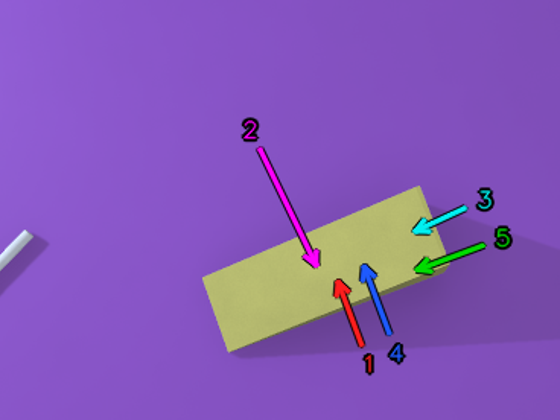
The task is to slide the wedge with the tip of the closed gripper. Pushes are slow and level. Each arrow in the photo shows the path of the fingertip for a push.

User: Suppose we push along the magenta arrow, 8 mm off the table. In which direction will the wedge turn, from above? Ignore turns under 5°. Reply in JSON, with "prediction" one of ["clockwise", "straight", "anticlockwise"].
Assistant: {"prediction": "anticlockwise"}
